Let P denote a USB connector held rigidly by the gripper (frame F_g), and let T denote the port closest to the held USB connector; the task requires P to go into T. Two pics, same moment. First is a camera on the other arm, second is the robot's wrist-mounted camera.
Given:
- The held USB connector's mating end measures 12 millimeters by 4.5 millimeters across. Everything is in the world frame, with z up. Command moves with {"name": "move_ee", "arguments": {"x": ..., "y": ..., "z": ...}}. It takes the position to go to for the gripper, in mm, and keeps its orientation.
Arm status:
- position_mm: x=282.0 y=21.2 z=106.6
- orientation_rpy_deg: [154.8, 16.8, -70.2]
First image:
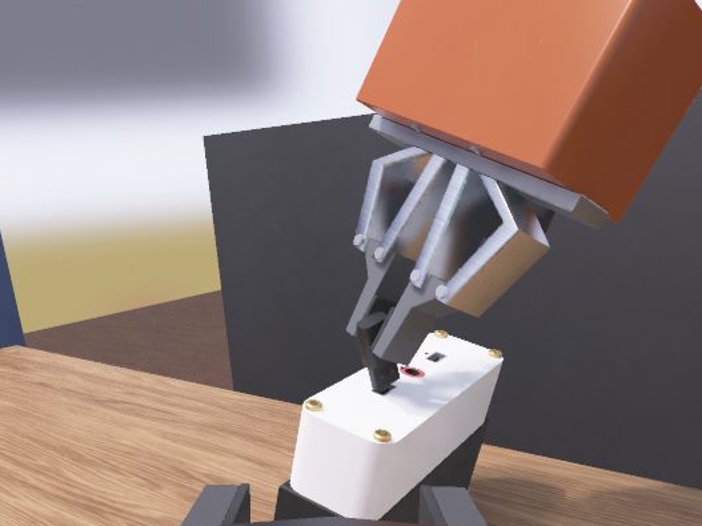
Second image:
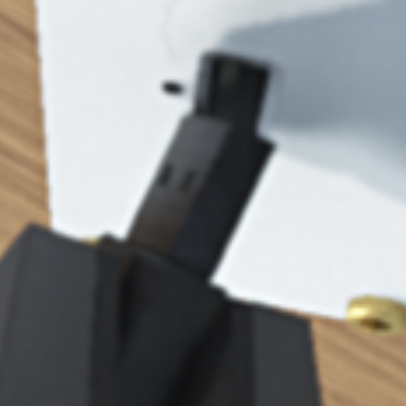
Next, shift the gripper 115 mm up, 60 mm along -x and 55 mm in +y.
{"name": "move_ee", "arguments": {"x": 222.0, "y": 76.2, "z": 221.6}}

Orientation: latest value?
[154.8, 16.8, -70.2]
